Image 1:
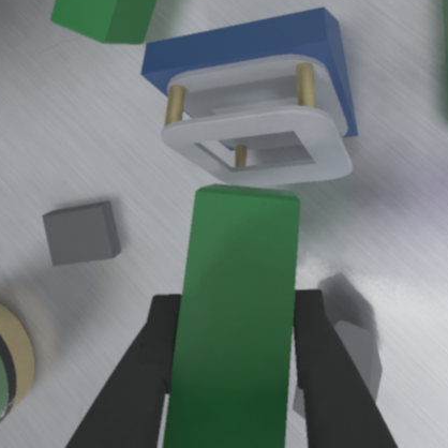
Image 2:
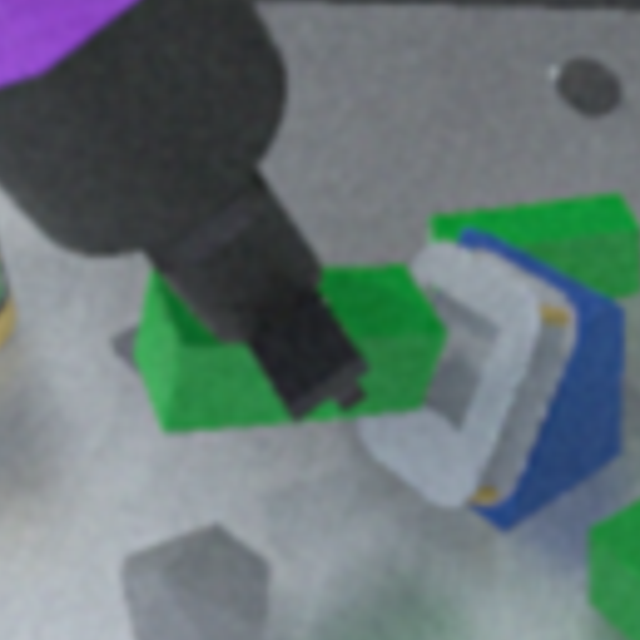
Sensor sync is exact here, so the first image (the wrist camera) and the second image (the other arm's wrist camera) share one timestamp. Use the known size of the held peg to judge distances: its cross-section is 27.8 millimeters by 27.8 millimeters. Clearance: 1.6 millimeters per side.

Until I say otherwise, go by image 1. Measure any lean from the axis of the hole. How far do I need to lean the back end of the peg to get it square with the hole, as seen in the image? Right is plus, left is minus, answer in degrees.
5°
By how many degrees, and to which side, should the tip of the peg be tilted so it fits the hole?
5° to the left
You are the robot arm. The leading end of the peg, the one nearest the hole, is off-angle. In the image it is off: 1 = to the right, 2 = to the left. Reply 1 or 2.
1
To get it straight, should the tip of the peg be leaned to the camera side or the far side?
Lean it 17° to the far side.
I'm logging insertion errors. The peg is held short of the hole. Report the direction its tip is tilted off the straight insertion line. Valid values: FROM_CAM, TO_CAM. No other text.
TO_CAM
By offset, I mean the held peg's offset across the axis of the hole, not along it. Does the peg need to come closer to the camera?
No.
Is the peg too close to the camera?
Yes.
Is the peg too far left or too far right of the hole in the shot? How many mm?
Left, 2 mm
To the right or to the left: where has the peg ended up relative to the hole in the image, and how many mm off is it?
To the left, 2 mm
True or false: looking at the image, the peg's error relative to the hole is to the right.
False
